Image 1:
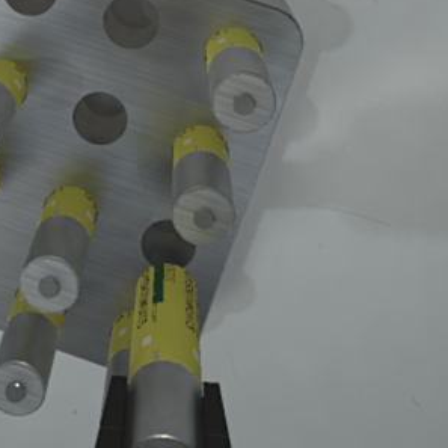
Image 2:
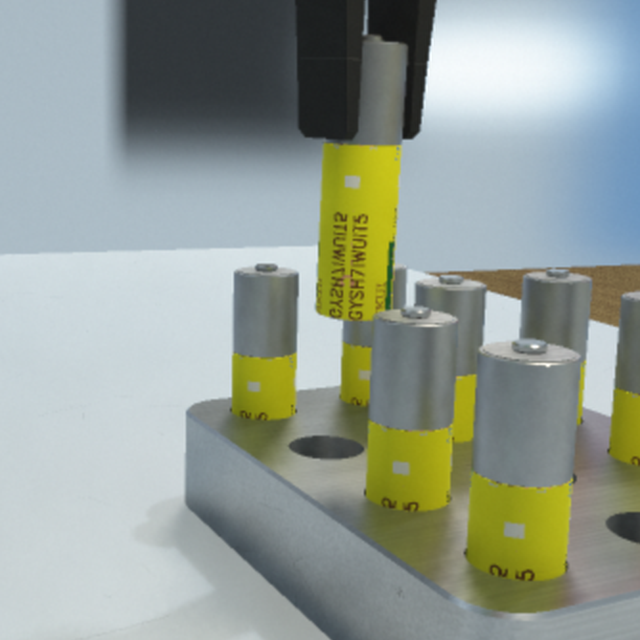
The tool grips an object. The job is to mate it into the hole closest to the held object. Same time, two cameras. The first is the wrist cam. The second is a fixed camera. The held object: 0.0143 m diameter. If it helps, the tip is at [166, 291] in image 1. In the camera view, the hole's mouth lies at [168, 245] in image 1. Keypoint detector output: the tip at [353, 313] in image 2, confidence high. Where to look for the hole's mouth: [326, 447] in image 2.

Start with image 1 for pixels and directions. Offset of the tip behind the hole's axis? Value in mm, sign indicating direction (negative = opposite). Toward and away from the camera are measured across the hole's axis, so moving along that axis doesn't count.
-5.9

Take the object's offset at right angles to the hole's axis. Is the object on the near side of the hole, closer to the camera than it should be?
Yes

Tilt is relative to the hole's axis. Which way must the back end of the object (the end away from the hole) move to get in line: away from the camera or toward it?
Away from the camera

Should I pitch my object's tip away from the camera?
No.

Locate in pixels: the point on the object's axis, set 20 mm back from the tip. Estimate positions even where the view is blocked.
[165, 351]

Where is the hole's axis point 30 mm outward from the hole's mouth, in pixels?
[165, 321]

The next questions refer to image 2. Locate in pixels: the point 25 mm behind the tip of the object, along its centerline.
[360, 181]

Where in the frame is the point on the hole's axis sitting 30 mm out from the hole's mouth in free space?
[330, 298]

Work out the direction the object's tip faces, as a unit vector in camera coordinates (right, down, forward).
[-0.03, 0.98, 0.20]

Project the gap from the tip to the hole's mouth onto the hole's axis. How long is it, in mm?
27.9 mm

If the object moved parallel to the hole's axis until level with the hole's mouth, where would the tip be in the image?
[348, 454]

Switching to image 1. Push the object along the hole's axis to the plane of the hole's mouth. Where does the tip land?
[168, 225]
